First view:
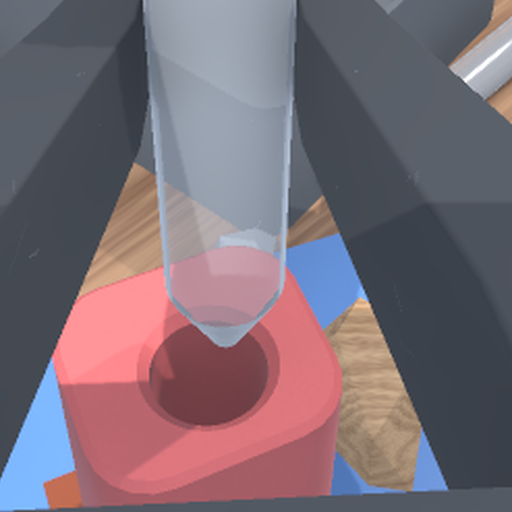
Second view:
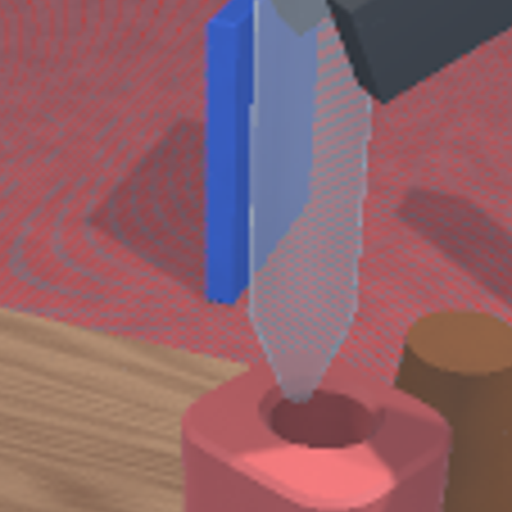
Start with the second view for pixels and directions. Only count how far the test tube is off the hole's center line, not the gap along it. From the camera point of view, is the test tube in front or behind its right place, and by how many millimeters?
Behind, 1 mm
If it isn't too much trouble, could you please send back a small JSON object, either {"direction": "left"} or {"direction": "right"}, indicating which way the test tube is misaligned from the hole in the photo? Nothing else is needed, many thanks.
{"direction": "left"}
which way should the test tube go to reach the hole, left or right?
right
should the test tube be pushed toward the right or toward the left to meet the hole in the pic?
toward the right
